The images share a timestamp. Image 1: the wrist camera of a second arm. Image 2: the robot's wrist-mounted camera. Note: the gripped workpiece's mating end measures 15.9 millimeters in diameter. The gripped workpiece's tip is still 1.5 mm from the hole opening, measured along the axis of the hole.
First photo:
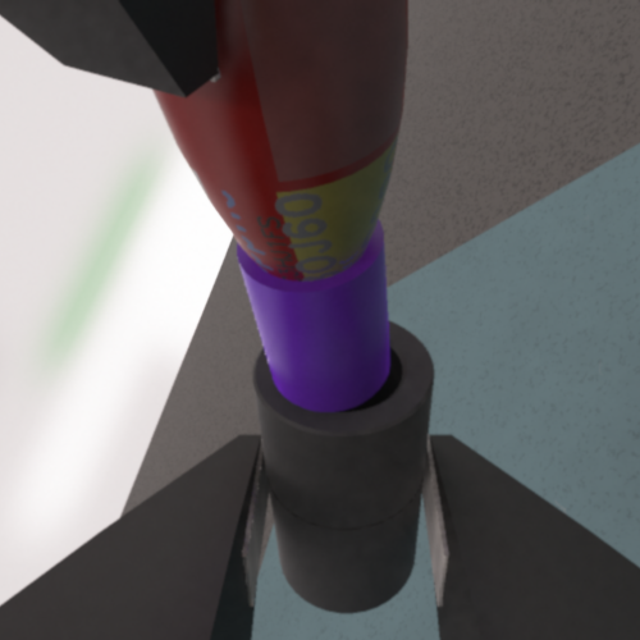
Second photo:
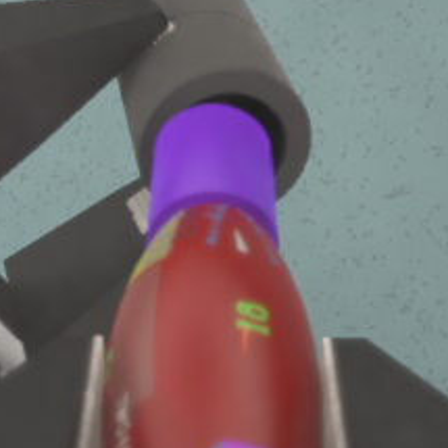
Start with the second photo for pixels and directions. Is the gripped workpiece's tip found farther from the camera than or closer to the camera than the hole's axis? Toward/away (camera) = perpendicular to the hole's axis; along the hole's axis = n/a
Closer
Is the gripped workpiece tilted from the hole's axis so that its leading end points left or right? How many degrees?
Right, 10 deg
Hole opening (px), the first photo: (343, 365)
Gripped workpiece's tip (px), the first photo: (331, 365)
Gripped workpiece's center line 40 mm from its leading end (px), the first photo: (281, 76)
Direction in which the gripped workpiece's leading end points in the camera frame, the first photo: [0.09, 0.64, 0.76]
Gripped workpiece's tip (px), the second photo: (212, 152)
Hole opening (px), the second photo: (225, 149)
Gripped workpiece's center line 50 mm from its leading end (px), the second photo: (212, 421)
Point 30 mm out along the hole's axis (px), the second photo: (275, 276)
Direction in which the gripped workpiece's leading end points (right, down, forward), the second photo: [0.02, -0.53, 0.85]
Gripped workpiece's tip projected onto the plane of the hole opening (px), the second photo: (210, 147)
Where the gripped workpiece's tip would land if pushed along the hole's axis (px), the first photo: (331, 373)
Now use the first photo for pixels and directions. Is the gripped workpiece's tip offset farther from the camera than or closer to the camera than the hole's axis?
Closer
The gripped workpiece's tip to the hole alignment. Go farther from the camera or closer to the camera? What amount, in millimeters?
Farther, 1.5 mm
